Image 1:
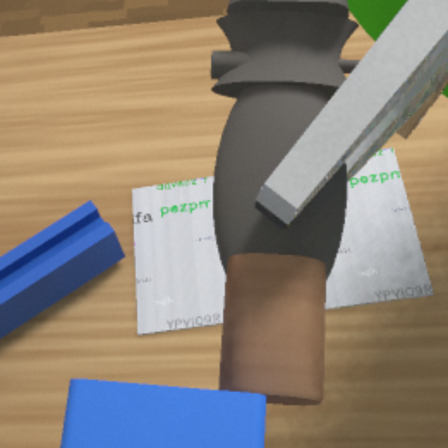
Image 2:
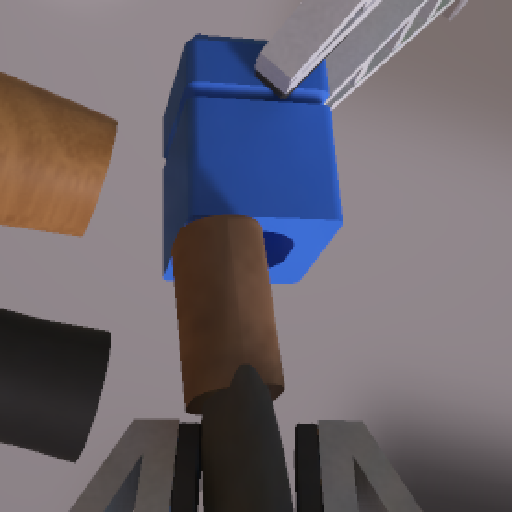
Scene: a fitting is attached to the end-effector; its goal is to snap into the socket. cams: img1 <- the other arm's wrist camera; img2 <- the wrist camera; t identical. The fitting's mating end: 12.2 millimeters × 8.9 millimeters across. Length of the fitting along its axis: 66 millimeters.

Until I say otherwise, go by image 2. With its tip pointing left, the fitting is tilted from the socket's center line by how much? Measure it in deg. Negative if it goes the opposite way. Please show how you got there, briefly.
Tip at (215, 236)
20 mm back along its center line: (239, 441)
If it were straight, that would be at (221, 442)
The difference has a component of 17.2 px right
At about 10.85 px/mm, that's 17.2 / 10.85 = 1.6 mm
Its back end leans asin(1.6 / 20) = 5° that way, so its tip points left
Final answer: 5
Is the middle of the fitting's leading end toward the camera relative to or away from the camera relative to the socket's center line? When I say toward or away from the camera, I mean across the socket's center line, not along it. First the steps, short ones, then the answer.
Image 2: tip at (215, 236), socket at (248, 252)
Image 1: tip at (270, 399), socket at (172, 402)
Let g be the gap along the axis, d the offset away from image 2's camera, and s the offset to the right in image 2
s ≈ -3.5 mm
In image 2 it looks -1.8 mm out along the axis: 0.94 g + 0.35 d + 0.01 s = -1.8
In image 1 it looks 11.3 mm across the axis (right is positive): -0.99 d + 0.12 s = 11.3
Solving: g = 2.5 mm, d = -11.8 mm
Final answer: Toward
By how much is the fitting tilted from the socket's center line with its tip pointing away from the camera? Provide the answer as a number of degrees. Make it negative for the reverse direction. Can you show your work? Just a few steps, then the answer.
If it were straight, the fitting would be seen about 68° from end-on
It's seen about 70° from end-on
Its back end leans 70 - 68 = 2° away from the camera, so its tip points toward the camera
Final answer: -2
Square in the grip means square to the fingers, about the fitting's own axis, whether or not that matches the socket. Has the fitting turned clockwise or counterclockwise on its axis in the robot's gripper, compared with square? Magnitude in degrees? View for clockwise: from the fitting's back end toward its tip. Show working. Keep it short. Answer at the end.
Across its tip, its midline runs from (175, 238) to (255, 234)
Square in the fingers, that would run from (175, 241) to (256, 231)
So it's rolled about 12° clockwise
Final answer: Clockwise, 12°
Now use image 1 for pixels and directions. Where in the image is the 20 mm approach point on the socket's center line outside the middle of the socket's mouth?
(187, 235)
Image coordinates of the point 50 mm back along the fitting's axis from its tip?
(286, 25)
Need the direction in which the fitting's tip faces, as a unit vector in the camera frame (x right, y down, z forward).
[-0.09, 0.93, -0.36]
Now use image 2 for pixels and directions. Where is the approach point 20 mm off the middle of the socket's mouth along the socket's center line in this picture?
(257, 437)
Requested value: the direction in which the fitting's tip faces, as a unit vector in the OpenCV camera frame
[-0.14, -0.84, 0.53]
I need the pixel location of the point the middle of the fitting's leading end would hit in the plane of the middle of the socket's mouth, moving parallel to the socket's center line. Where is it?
(215, 213)
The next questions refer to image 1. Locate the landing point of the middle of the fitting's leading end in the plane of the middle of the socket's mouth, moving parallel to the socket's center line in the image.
(269, 421)
